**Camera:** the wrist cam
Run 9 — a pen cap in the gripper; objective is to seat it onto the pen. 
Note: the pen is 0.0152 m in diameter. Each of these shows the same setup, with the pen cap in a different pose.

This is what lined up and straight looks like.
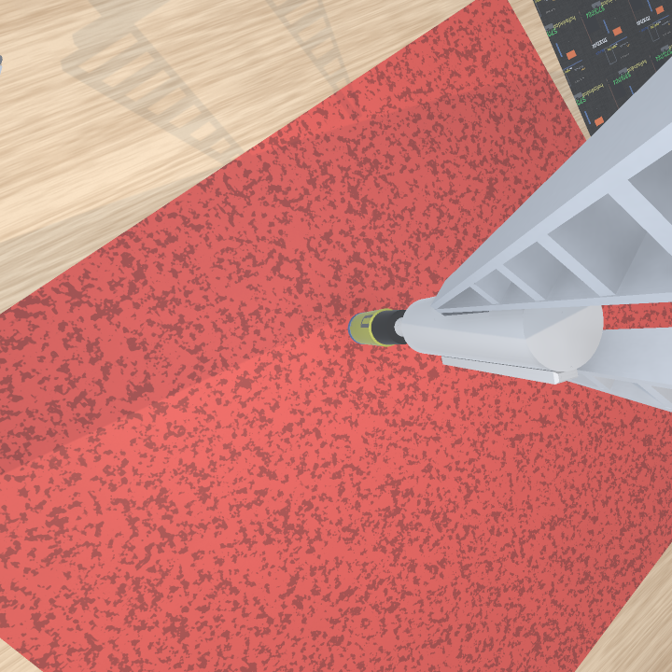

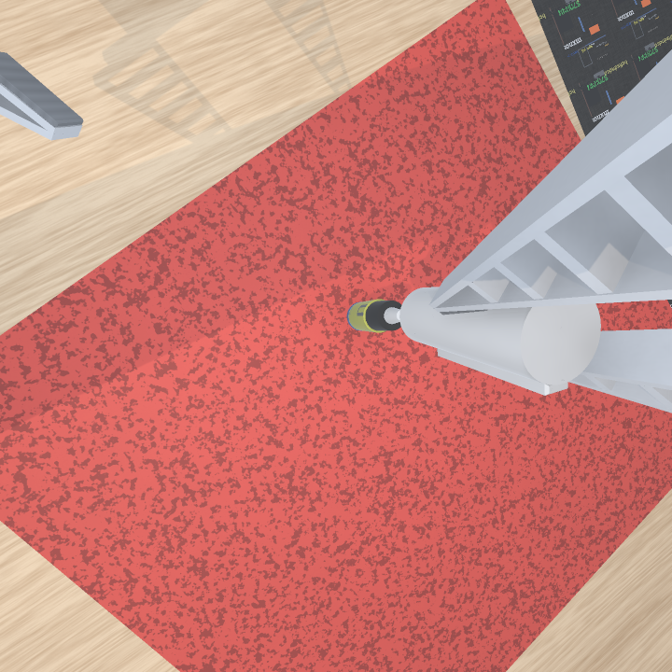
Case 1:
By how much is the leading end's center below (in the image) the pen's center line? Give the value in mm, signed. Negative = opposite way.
0.0
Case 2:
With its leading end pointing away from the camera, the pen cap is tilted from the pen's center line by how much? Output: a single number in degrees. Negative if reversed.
-2.2
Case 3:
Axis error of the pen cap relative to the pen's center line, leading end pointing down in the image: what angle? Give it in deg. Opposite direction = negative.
-5.4
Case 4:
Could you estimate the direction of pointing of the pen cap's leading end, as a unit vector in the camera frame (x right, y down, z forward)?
[-0.24, -0.15, 0.96]

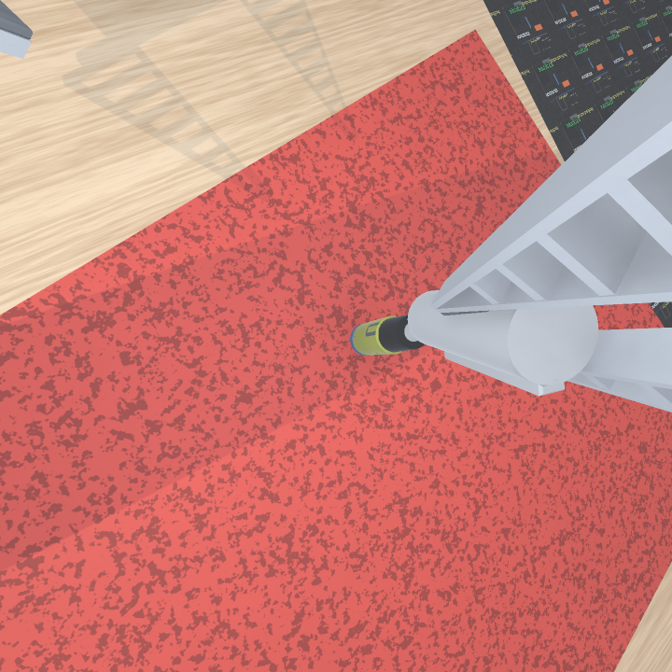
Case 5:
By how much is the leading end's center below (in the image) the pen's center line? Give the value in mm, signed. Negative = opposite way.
-3.5
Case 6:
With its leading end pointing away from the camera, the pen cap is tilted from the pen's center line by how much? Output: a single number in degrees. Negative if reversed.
10.5
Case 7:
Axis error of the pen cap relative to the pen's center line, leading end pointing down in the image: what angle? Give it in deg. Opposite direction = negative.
-9.8
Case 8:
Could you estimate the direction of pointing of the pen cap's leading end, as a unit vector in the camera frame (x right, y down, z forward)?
[-0.13, -0.12, 0.98]

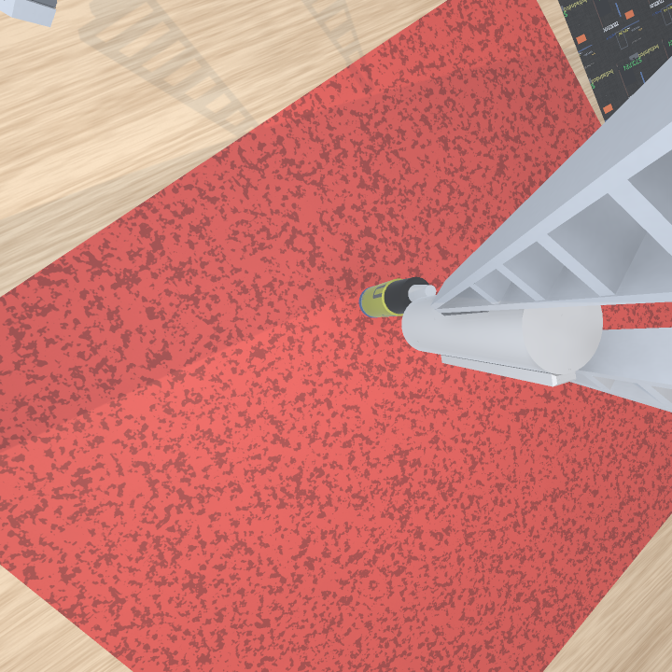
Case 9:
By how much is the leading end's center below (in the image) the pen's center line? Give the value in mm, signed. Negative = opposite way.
11.4
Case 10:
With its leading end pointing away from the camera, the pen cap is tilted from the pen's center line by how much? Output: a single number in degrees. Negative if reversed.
-0.1
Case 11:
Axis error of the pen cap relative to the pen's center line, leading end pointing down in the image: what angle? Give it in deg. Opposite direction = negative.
0.1
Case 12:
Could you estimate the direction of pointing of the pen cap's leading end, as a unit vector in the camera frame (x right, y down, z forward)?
[-0.22, -0.03, 0.97]

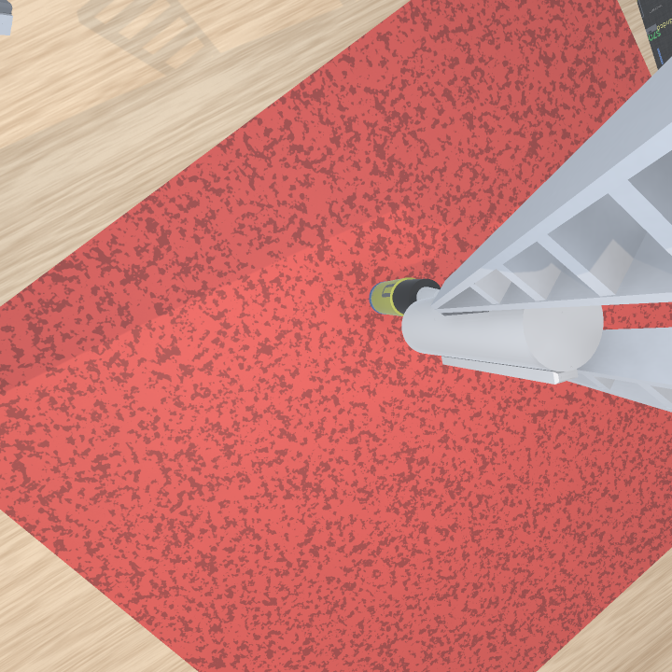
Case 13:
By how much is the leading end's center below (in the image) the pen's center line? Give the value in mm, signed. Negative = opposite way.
10.4
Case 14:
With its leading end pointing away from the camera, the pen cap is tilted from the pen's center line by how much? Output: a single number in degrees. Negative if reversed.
-4.0
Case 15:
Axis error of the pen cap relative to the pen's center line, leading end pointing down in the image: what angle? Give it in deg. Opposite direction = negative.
6.1
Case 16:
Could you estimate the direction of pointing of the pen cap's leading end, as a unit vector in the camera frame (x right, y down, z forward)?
[-0.23, -0.01, 0.97]

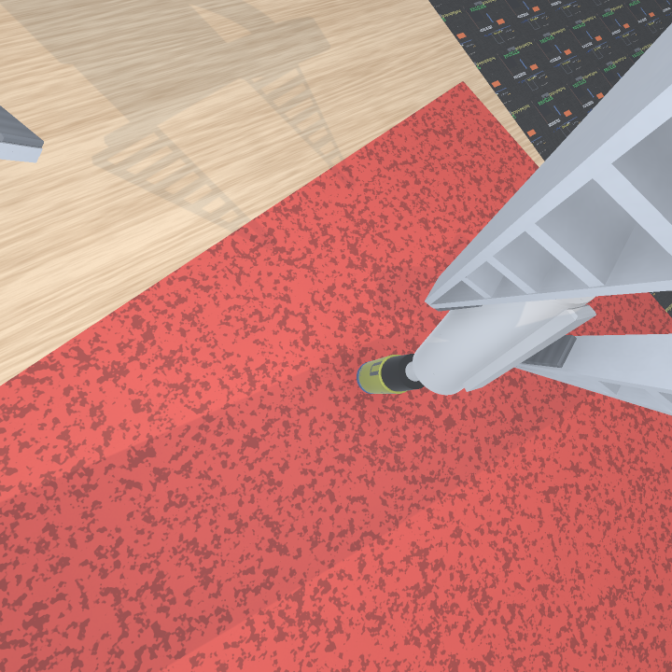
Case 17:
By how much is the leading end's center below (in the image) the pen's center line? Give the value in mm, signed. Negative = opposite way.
0.3
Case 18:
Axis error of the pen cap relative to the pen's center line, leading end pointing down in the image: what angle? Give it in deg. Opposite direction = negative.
20.1
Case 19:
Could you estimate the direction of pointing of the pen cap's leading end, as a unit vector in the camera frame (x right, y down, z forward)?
[-0.16, 0.51, 0.84]
